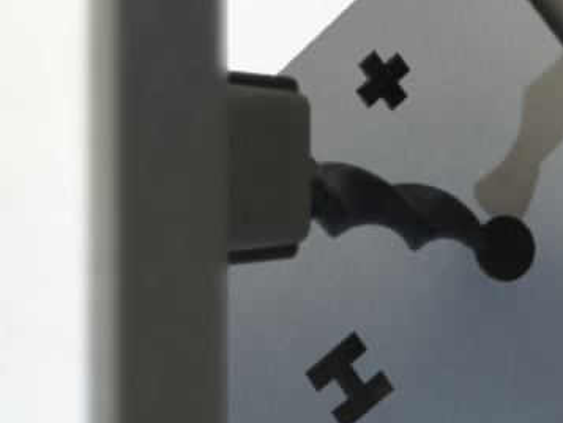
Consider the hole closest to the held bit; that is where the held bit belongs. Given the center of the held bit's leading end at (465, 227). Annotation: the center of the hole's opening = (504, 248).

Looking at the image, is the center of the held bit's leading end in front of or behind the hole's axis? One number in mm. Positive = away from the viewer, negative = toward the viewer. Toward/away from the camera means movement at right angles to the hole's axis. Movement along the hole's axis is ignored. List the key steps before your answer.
Leading end at (465, 227), hole at (504, 248)
Gap along the axis ≈ 6.9 mm
Pushed straight in, it lands at (484, 226)
Its miss has a component of 17.9 px away from the viewer
Scale that way ≈ 5.86 px/mm
Offset = 17.9 / 5.86 = 3.1 mm
Final answer: 3.1

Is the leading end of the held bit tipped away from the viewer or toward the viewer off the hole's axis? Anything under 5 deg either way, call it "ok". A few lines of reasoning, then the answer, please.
Leading end at (465, 227)
30 mm back along its center line: (377, 208)
If it were straight, that would be at (368, 236)
The difference has a component of 10.5 px toward the viewer
At about 6.69 px/mm, that's 10.5 / 6.69 = 1.6 mm
Its tail end leans asin(1.6 / 30) = 3° that way, so its leading end points away from the viewer
Final answer: ok
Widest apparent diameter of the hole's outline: 67 px
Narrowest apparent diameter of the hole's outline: 61 px
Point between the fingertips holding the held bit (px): (192, 167)
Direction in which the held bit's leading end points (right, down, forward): [0.30, 0.12, 0.95]
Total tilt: 7 deg
